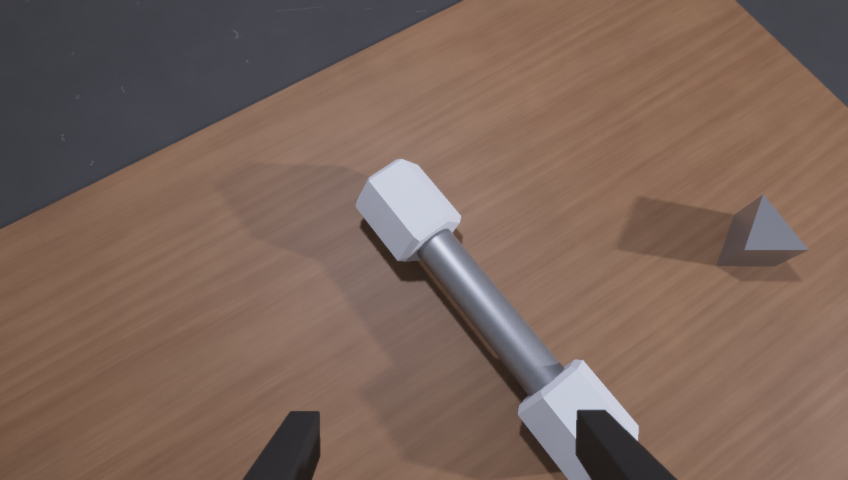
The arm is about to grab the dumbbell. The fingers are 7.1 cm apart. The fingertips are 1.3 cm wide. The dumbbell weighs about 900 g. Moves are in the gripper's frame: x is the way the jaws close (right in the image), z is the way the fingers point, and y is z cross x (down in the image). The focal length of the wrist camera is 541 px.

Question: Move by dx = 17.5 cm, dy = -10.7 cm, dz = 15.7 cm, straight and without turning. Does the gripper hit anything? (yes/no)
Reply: no

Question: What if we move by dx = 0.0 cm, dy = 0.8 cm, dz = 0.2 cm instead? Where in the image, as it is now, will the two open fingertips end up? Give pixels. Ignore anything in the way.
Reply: (321, 458) and (573, 457)

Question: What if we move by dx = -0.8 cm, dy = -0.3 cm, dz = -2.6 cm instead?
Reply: (265, 473) and (576, 471)

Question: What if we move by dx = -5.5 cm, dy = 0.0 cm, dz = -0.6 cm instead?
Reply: (104, 446) and (375, 444)

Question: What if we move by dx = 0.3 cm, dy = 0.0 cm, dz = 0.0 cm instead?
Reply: (332, 434) and (587, 432)
